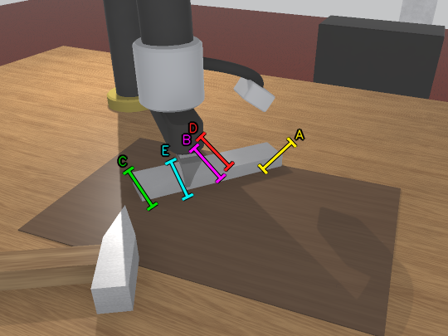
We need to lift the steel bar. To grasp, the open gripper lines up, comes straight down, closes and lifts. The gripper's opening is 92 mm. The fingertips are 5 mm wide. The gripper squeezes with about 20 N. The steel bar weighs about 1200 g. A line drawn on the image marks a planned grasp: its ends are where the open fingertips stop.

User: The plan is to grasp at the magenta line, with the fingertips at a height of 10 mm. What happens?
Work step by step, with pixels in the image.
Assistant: Open fingertips: (194, 148) and (220, 178)
Way in: clear.
The fingers overlap it by 8 mm from their tips.
Width at the pads: 42 mm
Once gripped, the pads press on it head-on.
Weight: about 1200 g
Center of mass: (210, 169), 2 mm horizontally from the middle of where it's gripped
The pads can hold that.
Answer: It's held firmly, and lifts cleanly.
